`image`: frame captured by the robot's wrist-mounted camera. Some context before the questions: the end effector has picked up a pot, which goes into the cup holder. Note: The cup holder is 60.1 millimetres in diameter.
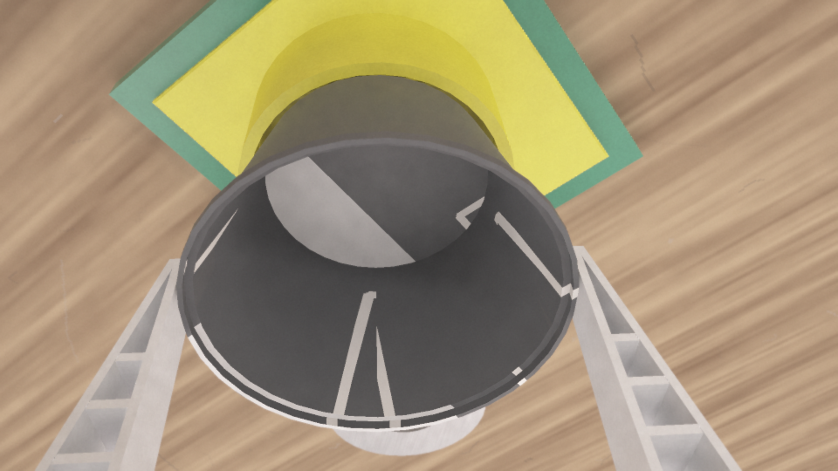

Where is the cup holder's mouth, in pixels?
[378, 191]

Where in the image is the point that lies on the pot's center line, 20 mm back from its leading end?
[379, 233]

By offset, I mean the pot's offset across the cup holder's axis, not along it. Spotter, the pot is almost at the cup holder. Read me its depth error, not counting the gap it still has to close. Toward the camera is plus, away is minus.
+3.4 mm

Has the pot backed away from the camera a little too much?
No

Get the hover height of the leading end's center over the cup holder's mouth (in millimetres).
0.9

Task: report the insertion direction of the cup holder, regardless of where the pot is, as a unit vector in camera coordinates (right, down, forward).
[-0.06, -0.62, 0.78]

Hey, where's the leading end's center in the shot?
[377, 181]

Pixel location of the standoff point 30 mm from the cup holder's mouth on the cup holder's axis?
[381, 274]

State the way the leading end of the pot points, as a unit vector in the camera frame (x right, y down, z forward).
[-0.06, -0.62, 0.78]

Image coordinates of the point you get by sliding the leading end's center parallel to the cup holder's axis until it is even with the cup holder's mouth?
[377, 179]
